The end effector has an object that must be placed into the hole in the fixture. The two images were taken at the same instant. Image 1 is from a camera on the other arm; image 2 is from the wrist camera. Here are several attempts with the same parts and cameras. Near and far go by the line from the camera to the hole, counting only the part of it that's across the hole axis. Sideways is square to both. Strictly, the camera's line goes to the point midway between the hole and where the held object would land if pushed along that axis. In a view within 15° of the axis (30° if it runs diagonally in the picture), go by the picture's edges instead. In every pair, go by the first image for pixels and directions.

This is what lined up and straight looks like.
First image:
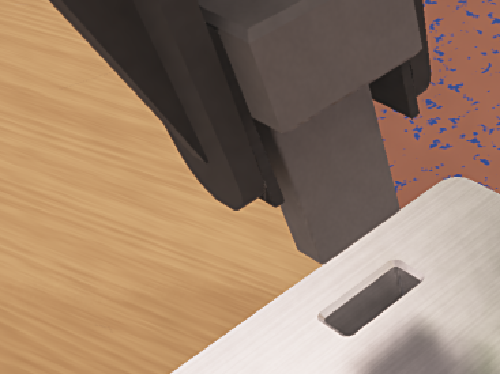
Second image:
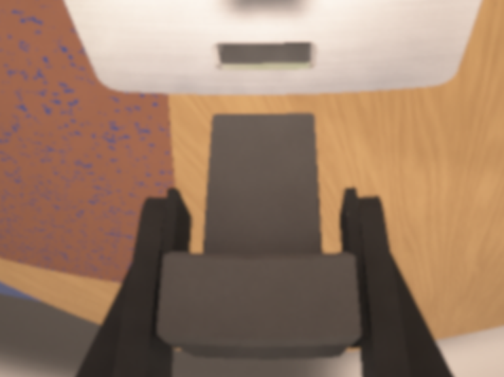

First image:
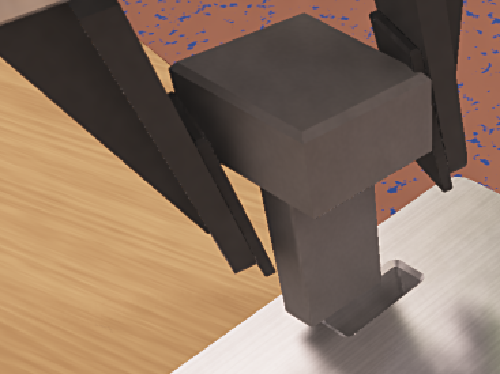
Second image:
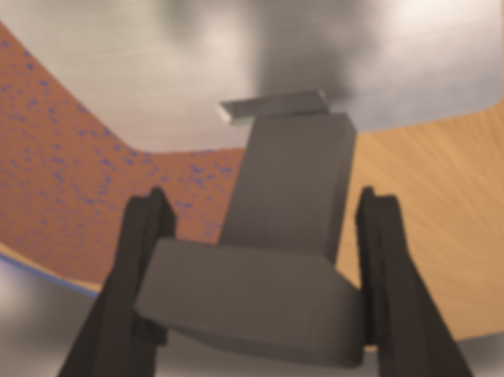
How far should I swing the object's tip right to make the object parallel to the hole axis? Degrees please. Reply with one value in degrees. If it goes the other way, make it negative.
10
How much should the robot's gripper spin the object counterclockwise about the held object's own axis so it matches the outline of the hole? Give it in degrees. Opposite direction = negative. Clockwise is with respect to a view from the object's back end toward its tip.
-4
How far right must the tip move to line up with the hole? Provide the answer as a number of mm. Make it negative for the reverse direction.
6.7
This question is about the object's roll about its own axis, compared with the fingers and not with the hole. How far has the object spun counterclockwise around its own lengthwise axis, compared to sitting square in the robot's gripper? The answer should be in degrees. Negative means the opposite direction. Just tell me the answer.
22

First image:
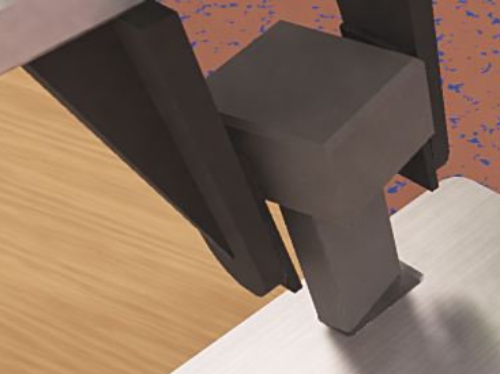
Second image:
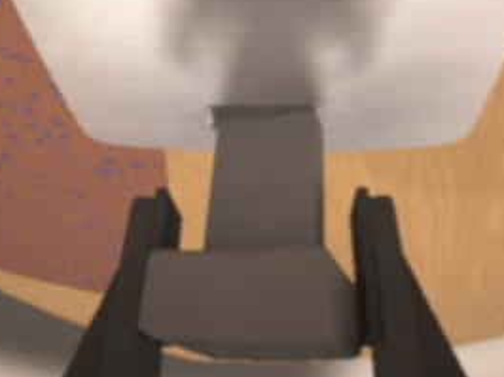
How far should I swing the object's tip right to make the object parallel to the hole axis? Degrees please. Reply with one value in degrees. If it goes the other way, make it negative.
2
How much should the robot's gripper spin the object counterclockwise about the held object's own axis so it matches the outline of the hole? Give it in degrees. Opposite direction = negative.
-15
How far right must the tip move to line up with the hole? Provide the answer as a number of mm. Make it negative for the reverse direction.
1.9
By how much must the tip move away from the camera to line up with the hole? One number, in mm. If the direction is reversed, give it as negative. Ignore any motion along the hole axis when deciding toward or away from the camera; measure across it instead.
0.0
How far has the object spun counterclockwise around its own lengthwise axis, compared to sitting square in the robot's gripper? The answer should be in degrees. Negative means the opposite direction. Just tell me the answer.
15

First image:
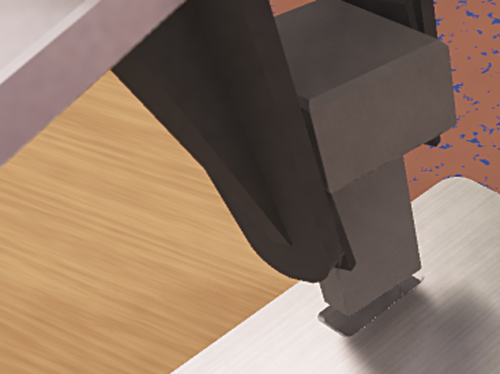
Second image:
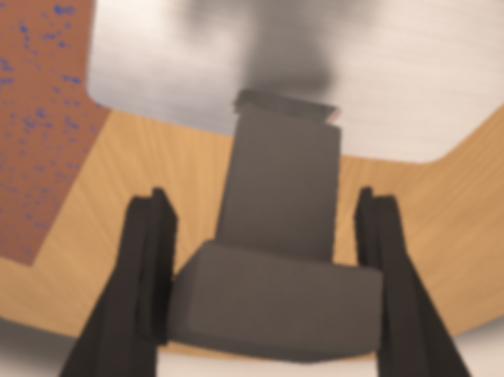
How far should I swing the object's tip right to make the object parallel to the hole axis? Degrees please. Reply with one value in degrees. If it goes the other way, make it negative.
4
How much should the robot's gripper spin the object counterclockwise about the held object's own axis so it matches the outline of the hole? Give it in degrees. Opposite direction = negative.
-1
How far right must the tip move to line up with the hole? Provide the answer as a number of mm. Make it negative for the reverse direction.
-1.1
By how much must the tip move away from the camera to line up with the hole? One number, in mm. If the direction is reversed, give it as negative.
2.0
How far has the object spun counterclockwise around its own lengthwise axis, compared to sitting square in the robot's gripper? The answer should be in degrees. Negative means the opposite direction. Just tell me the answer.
-19

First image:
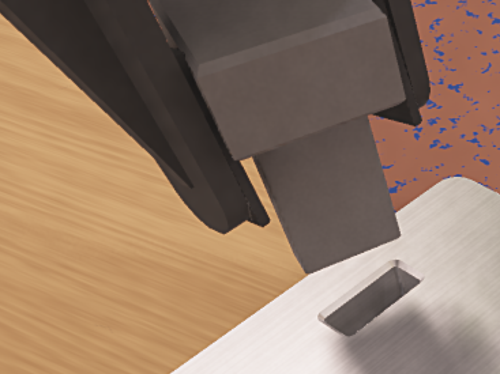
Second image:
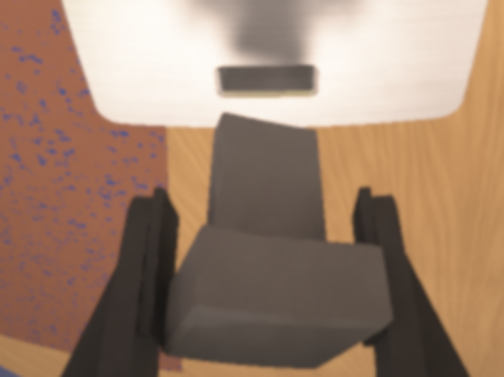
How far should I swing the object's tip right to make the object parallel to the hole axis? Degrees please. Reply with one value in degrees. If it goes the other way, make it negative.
-1
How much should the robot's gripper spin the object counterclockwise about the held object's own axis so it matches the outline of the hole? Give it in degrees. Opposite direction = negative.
20
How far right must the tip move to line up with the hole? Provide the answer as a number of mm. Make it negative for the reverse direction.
1.2
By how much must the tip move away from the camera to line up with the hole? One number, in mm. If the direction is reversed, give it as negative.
-2.5
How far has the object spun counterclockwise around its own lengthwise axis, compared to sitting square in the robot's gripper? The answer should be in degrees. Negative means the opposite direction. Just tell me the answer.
-20
